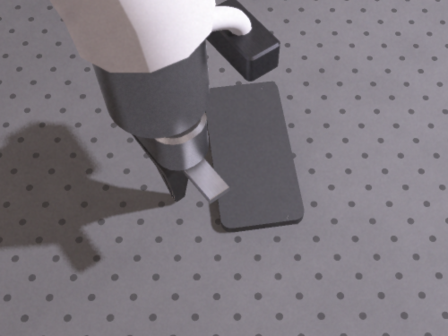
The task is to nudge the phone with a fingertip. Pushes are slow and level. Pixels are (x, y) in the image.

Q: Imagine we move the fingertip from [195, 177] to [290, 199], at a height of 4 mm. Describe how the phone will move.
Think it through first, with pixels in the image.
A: In the image, it goes mostly right.
The center of mass is at [251, 152].
The push's line passes below the center of mass.
Pushing right, below the center of mass, turns it counterclockwise.
Answer: It slides, and turns counterclockwise by about 40° (seen from above).
